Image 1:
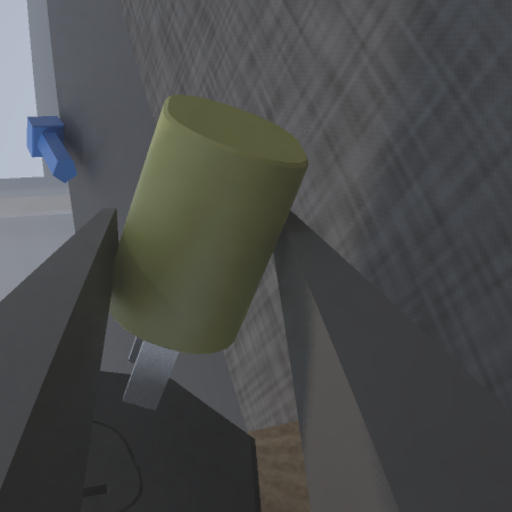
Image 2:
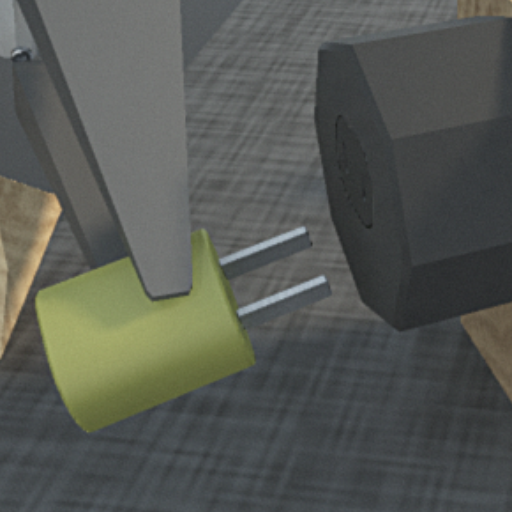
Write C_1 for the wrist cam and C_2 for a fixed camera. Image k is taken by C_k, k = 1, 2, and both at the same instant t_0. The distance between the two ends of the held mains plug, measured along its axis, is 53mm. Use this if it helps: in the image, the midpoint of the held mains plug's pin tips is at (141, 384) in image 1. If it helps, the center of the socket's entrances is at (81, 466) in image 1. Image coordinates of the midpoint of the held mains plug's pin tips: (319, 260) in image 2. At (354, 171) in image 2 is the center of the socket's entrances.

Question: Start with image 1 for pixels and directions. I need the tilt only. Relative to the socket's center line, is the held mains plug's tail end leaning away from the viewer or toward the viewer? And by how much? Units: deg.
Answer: 1 degree away

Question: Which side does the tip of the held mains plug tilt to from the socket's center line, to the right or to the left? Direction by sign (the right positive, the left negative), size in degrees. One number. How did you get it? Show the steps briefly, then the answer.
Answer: Tip at (141, 384)
50 mm back along its center line: (229, 143)
If it were straight, that would be at (161, 132)
The difference has a component of 70.2 px to the right
At about 6.3 px/mm, that's 70.2 / 6.3 = 11.1 mm
Its tail end leans asin(11.1 / 50) = 13° that way, so its tip points to the left
So: -13

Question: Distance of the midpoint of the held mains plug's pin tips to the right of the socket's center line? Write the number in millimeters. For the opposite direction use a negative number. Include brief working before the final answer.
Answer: Tip at (141, 384), socket at (81, 466)
Gap along the axis ≈ 10.9 mm
Pushed straight in, it lands at (138, 424)
Its miss has a component of 55.6 px to the right
Scale that way ≈ 5.19 px/mm
Offset = 55.6 / 5.19 = 10.7 mm
So: 10.7

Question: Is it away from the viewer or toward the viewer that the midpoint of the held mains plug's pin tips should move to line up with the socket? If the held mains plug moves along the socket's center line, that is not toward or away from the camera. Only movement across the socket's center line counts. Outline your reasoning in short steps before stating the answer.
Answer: Image 1: tip at (141, 384), socket at (81, 466)
Image 2: tip at (319, 260), socket at (354, 171)
Let g be the gap along the axis, d the offset away from image 1's camera, and s the offset to the right in image 1
s ≈ 10.7 mm
In image 1 it looks 16.0 mm out along the axis: 0.68 g + 0.73 d - 0.05 s = 16.0
In image 2 it looks 10.7 mm out along the axis: 0.97 g - 0.15 d + 0.17 s = 10.7
Solving: g = 11.1 mm, d = 12.3 mm
So: toward

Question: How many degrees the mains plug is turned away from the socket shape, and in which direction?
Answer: 22° clockwise

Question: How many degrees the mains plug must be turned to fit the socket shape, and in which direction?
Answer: 22° counterclockwise
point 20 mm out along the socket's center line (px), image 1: (80, 386)
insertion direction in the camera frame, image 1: [-0.10, 0.92, 0.37]
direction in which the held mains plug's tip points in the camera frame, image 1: [-0.32, 0.89, 0.32]
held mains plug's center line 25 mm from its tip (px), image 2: (201, 307)
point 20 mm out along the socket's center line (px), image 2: (259, 191)
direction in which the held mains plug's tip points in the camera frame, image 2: [0.91, -0.36, 0.23]
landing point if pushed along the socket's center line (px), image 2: (370, 248)

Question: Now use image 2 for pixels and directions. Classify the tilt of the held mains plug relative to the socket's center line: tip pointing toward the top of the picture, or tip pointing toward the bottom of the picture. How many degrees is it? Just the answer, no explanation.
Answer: 9 degrees up

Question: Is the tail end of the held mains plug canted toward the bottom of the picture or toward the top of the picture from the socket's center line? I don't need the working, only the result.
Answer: down
